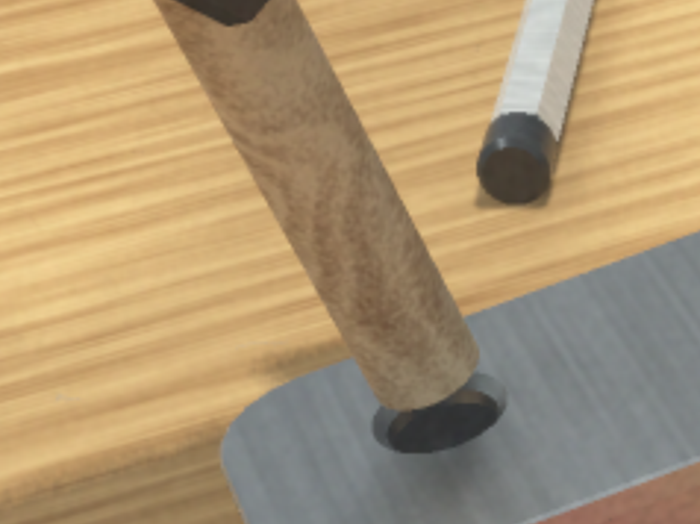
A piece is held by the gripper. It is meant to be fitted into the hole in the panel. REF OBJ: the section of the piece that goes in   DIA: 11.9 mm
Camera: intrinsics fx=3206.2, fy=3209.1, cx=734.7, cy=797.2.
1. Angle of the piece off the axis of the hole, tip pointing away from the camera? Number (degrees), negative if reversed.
3
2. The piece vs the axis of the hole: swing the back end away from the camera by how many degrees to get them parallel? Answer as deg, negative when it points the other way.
3
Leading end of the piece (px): (426, 371)
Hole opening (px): (439, 412)
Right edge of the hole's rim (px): (494, 395)
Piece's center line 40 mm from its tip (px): (258, 61)
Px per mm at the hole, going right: 9.5
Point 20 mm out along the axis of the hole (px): (388, 250)
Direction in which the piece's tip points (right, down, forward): [0.34, 0.65, 0.68]
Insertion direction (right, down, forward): [0.20, 0.74, 0.64]
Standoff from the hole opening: 5.2 mm
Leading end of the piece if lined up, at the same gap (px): (426, 371)
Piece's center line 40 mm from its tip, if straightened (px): (317, 26)
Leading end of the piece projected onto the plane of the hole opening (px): (439, 412)
